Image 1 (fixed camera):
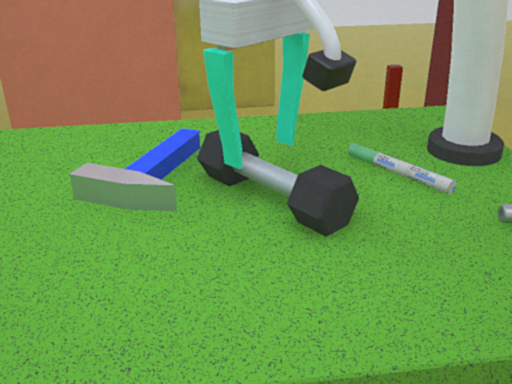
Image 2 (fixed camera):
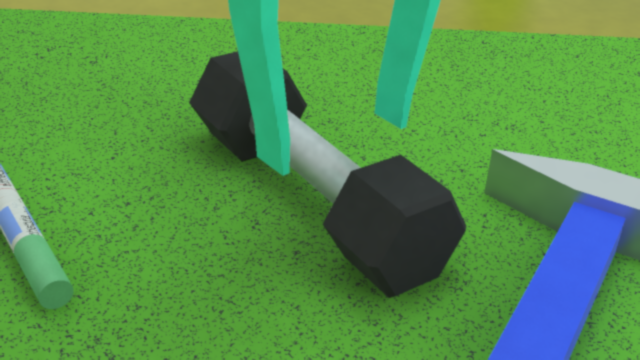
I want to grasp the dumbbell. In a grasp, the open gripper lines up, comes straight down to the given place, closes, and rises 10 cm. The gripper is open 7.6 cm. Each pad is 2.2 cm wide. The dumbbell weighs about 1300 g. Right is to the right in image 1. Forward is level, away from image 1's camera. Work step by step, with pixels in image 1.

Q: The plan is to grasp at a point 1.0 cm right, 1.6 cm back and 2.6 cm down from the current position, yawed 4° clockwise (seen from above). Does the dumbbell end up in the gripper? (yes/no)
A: Open fingertips: (242, 194) and (295, 171)
Their height above the table: 2.1 cm
Way in: clear.
The fingers overlap it by 1.8 cm from their tips.
Width at the pads: 2.3 cm
Once gripped, the pads press on it head-on.
Weight: about 1300 g
Center of mass: (271, 176), 0.0 cm horizontally from the middle of where it's gripped
The pads can hold that.
Answer: yes
